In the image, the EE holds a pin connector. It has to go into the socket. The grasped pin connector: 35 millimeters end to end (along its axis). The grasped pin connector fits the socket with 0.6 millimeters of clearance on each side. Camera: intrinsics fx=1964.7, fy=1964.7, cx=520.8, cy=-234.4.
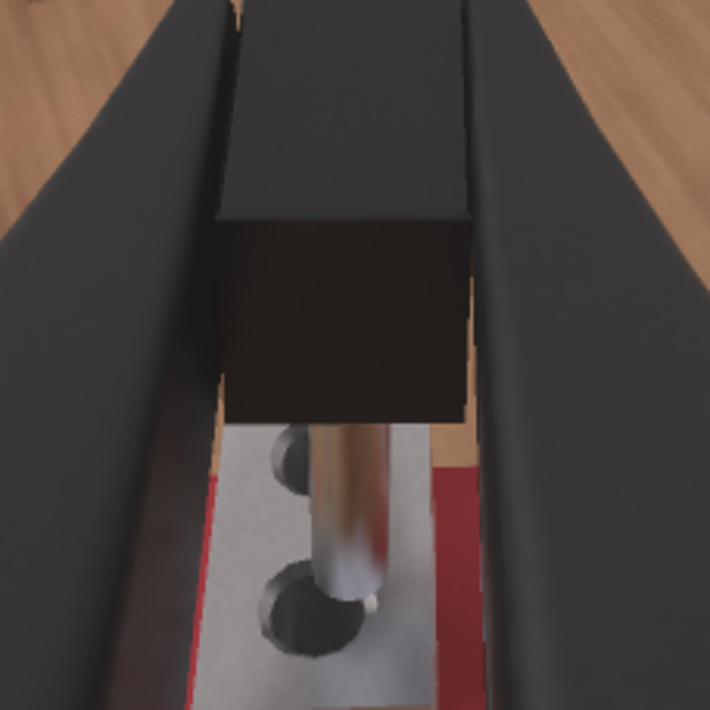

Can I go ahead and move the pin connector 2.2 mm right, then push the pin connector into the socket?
Not yet. That move goes the wrong way. Tilt the pin connector's tail end 2° left, pivoting on its leading end. Shift the pin connector 2.2 mm left. Then slide it straight in.
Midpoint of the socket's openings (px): (321, 527)
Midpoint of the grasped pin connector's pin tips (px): (353, 488)
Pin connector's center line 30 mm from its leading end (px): (351, 131)
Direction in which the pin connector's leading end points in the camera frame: [-0.04, 0.87, 0.50]
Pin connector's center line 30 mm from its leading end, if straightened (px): (331, 124)
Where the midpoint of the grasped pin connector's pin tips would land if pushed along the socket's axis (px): (355, 518)
